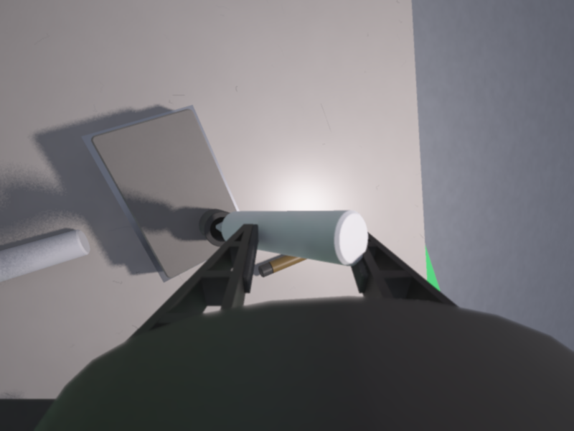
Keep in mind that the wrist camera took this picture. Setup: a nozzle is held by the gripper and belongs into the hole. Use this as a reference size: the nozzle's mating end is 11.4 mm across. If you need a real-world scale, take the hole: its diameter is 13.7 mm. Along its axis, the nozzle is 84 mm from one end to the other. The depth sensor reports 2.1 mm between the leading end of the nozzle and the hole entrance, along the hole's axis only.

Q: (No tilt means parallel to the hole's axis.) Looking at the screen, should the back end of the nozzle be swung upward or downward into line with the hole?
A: downward
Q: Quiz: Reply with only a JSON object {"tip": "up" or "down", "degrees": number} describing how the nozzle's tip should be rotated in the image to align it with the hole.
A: {"tip": "up", "degrees": 3.5}
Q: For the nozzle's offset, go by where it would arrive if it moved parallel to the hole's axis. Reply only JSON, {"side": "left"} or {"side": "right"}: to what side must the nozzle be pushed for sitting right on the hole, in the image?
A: {"side": "right"}
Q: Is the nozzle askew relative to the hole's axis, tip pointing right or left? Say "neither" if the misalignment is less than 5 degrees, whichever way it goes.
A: left
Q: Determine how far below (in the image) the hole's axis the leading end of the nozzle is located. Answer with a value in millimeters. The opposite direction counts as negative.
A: -1.8
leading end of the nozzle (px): [217, 226]
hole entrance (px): [222, 229]
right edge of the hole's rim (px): [235, 228]
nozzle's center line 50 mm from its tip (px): [279, 231]
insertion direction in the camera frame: [-0.43, -0.08, 0.90]
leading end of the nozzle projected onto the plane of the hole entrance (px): [217, 226]
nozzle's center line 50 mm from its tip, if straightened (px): [244, 243]
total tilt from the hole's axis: 17.3 degrees
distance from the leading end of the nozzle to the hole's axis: 3.6 mm
